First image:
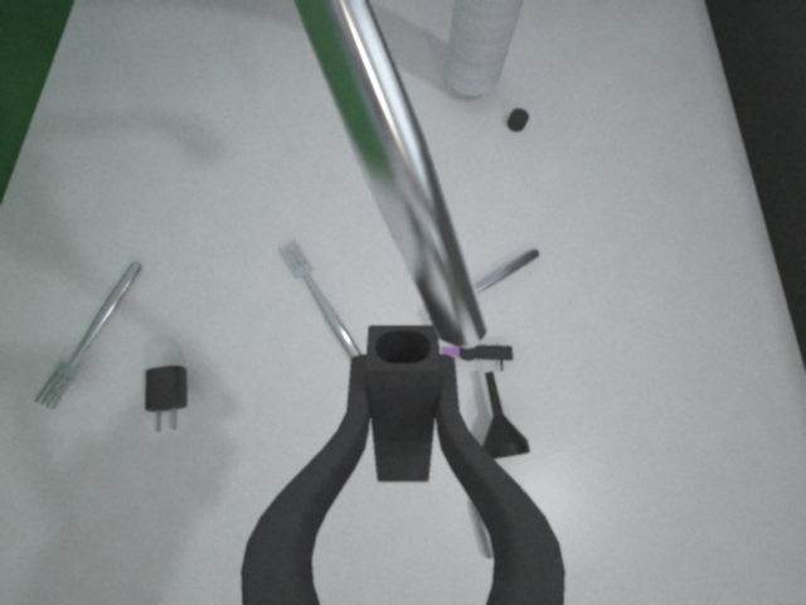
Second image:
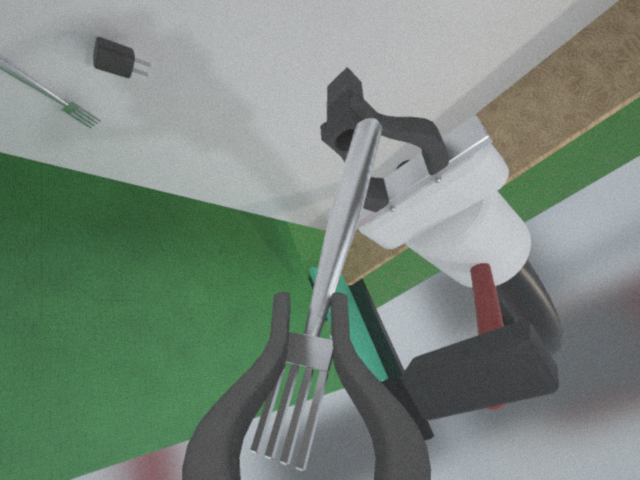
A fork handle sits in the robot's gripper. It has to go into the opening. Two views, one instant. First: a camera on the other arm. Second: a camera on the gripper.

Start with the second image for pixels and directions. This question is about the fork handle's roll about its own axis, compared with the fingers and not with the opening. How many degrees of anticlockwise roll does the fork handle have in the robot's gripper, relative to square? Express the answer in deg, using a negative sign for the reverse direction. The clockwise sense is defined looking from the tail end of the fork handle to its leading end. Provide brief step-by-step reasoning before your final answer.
Across its leading end, its midline runs from (362, 123) to (378, 122)
Square in the fingers, that would run from (362, 121) to (378, 124)
So it's rolled about 22° anticlockwise
Answer: 22
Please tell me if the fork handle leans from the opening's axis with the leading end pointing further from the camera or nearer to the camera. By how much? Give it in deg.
12° nearer
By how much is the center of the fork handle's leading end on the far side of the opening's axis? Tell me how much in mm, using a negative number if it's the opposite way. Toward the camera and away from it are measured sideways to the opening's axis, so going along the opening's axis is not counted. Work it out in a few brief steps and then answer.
The second image: leading end at (370, 123), opening at (347, 140)
The first image: leading end at (465, 338), opening at (403, 346)
Let g be the gap along the axis, d the offset away from the second image's camera, and s the offset to the right in the second image
s ≈ 12.3 mm
In the second image it looks -7.3 mm out along the axis: 0.52 g + 0.85 d - 0.05 s = -7.3
In the first image it looks 2.0 mm out along the axis: 0.62 g - 0.63 d - 0.46 s = 2.0
Solving: g = 2.7 mm, d = -9.5 mm
Answer: -9.5
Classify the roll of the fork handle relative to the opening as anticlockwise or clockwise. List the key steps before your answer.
Across its leading end, its midline runs from (362, 123) to (378, 122)
Matched to the opening, that would run from (364, 126) to (376, 119)
So it's rolled about 27° clockwise
Answer: Clockwise
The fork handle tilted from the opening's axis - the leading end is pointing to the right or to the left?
Right
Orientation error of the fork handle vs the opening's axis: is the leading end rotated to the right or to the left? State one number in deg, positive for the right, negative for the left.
16
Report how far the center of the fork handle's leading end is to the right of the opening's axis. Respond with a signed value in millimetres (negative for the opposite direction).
12.3
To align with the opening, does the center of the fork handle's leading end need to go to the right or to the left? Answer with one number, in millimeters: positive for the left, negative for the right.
12.3
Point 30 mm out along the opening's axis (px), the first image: (403, 254)
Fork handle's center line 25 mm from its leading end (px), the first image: (436, 266)
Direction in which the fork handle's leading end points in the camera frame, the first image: [0.34, 0.66, 0.67]
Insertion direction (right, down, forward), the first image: [0.00, 0.70, 0.72]
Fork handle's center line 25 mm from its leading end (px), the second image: (359, 161)
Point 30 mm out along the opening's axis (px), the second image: (349, 175)
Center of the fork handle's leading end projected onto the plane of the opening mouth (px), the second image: (370, 120)
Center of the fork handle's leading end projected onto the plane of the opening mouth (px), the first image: (464, 345)
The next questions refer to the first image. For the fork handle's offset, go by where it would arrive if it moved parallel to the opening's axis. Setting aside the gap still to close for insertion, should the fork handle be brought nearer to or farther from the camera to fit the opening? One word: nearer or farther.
nearer
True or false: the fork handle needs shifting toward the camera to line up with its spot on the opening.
True
